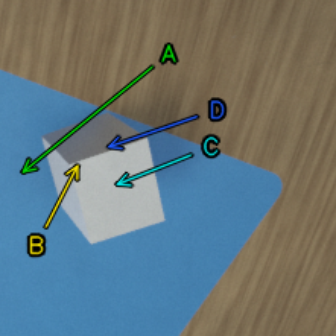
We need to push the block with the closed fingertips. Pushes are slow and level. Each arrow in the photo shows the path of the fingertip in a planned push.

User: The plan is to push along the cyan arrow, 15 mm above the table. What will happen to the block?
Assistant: It slides, and turns clockwise by about 30° (seen from above).
